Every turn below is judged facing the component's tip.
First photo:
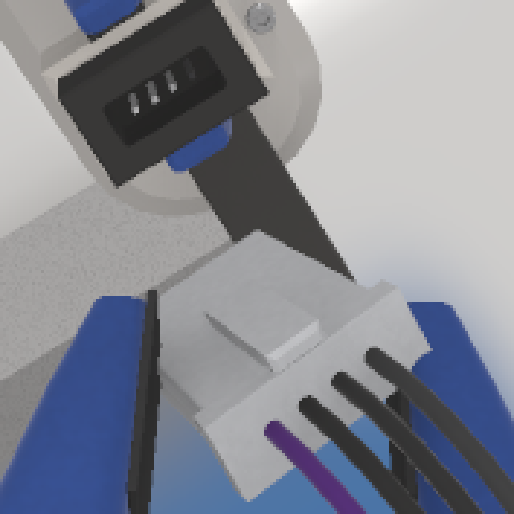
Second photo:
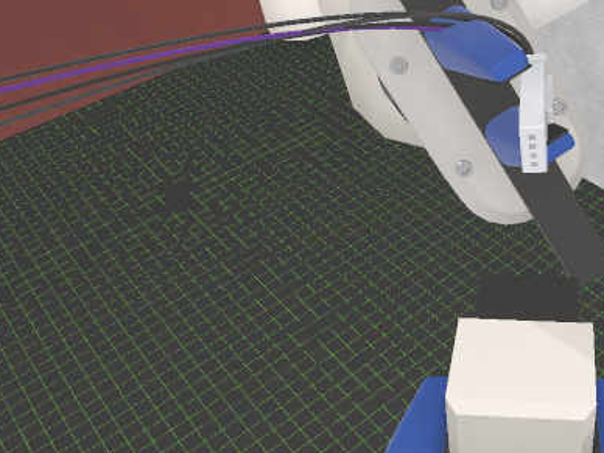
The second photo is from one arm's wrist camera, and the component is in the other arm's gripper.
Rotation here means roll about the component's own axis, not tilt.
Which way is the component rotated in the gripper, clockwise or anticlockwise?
Clockwise
